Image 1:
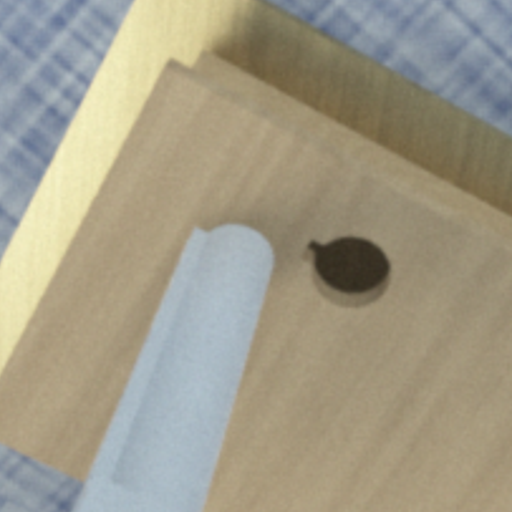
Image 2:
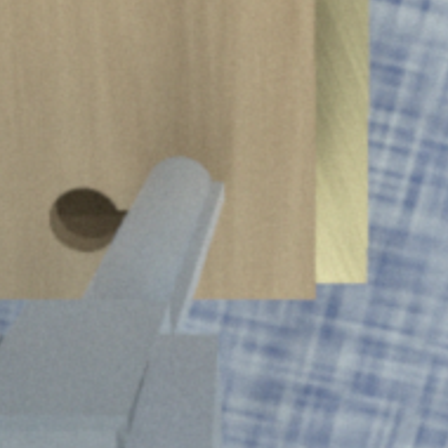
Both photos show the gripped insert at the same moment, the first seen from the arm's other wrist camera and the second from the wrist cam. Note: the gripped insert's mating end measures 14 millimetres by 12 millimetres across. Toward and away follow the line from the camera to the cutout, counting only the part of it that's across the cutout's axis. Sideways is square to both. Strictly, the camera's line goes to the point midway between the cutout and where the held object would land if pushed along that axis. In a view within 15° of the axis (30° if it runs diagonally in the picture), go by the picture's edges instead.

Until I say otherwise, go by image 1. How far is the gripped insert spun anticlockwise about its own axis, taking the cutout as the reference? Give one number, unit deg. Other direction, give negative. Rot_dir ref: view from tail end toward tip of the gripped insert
0

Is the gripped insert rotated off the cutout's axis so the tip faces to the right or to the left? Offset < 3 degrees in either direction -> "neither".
neither

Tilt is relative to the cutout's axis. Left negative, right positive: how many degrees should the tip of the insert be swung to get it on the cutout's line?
-2°

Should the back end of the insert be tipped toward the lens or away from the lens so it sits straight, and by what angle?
Toward the lens, 7°

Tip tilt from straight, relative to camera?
7° toward the camera.
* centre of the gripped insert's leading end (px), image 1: (236, 257)
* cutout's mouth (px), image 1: (351, 272)
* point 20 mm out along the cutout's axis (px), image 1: (345, 336)
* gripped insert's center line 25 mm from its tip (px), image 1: (202, 355)
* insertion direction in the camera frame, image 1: [0.02, -0.34, 0.94]
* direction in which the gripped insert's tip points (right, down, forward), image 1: [0.08, -0.44, 0.89]
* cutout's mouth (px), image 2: (84, 220)
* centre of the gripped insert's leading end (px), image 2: (179, 189)
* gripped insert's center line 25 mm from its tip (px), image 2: (153, 247)
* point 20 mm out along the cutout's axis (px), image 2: (56, 282)
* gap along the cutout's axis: 0.9 mm
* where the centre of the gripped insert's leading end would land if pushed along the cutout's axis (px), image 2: (180, 187)
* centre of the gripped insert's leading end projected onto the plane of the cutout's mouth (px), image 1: (236, 254)

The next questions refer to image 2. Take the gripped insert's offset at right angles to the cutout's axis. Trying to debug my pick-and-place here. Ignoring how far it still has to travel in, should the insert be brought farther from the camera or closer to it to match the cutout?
Farther

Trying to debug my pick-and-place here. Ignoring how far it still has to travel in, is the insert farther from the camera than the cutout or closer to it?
Closer
